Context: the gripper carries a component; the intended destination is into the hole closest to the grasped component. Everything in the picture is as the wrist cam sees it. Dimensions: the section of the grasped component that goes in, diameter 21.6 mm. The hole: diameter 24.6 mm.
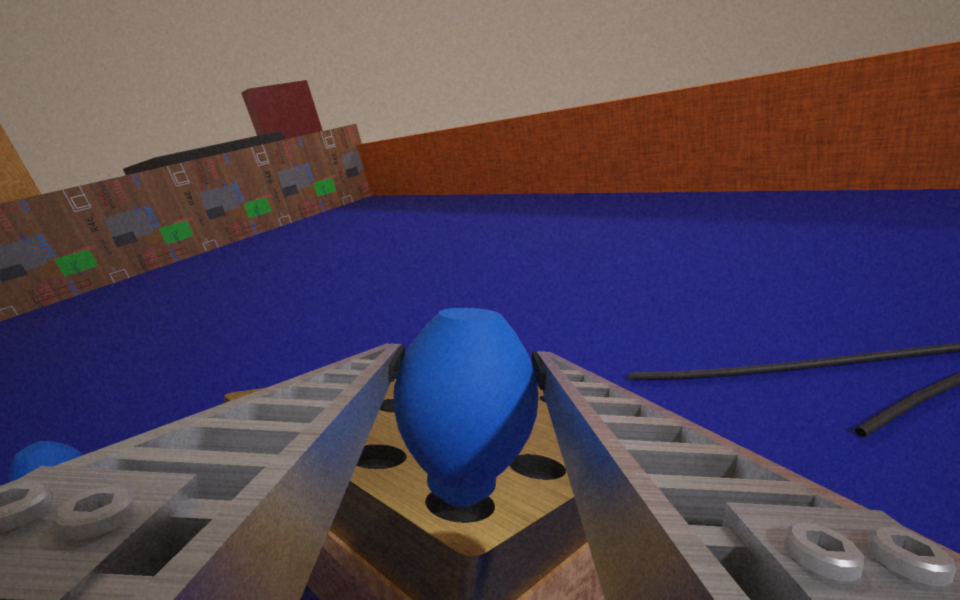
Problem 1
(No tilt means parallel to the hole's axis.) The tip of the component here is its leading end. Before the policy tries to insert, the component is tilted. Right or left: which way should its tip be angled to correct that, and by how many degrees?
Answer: Left, 2 degrees

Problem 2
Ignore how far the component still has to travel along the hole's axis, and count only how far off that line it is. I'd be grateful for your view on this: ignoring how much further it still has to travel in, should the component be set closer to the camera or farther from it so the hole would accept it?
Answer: farther

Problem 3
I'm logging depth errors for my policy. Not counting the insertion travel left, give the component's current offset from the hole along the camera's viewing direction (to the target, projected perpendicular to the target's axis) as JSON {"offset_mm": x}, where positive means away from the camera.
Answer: {"offset_mm": -16}

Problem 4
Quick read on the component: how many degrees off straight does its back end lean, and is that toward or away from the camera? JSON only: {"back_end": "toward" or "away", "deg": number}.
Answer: {"back_end": "toward", "deg": 5}
